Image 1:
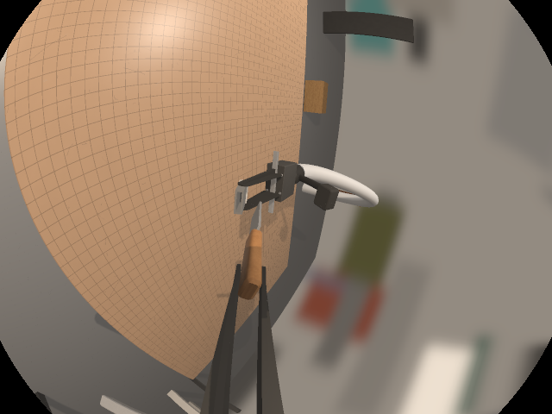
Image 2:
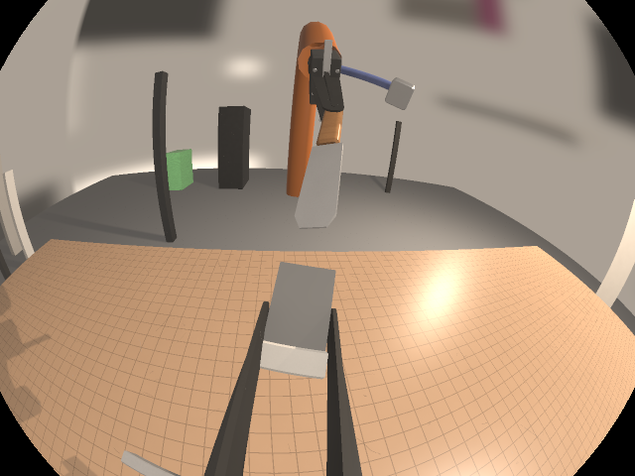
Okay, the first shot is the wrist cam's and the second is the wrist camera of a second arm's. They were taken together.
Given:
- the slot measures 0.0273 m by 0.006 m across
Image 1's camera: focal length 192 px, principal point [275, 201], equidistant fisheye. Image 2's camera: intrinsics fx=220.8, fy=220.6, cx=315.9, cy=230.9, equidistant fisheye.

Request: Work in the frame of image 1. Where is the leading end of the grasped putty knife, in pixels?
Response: [256, 208]
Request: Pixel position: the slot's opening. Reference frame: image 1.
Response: [238, 202]
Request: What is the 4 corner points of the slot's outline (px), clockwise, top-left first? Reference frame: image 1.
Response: [237, 191], [241, 192], [240, 212], [235, 212]
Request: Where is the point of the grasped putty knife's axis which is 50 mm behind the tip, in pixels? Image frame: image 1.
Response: [255, 225]
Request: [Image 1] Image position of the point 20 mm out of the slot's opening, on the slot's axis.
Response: [236, 207]
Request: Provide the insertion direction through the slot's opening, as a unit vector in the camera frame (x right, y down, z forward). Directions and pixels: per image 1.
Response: [-0.06, -0.29, 0.95]
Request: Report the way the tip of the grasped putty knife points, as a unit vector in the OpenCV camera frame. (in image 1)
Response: [-0.05, -0.30, 0.95]
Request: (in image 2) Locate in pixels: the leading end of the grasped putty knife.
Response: [312, 227]
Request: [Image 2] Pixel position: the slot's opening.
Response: [307, 269]
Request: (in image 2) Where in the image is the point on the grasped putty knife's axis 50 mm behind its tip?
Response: [323, 166]
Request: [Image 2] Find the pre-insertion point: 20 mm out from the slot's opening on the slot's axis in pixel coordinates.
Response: [312, 240]
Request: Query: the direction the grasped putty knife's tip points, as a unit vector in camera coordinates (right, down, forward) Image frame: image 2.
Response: [-0.14, 0.83, -0.53]
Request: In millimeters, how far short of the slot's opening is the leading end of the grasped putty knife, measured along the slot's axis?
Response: 13.9 mm
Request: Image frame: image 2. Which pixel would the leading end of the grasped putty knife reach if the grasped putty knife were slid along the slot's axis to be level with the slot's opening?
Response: [308, 251]
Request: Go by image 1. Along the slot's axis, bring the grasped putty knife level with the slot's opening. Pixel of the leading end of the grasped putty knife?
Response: [257, 204]
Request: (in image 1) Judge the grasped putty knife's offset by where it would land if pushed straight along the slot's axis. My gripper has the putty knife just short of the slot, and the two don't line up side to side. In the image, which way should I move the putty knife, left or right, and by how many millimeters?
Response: Left, 23.7 mm
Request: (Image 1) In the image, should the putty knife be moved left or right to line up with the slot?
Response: Left
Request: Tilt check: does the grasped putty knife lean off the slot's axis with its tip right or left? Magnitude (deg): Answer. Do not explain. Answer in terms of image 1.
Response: 0°
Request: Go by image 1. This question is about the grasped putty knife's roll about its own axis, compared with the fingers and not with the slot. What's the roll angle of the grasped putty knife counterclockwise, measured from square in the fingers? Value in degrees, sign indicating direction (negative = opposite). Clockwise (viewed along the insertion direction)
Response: -19
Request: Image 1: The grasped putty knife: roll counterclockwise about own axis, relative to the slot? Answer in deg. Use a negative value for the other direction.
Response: -19
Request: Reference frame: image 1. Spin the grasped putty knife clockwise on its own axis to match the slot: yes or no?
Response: No
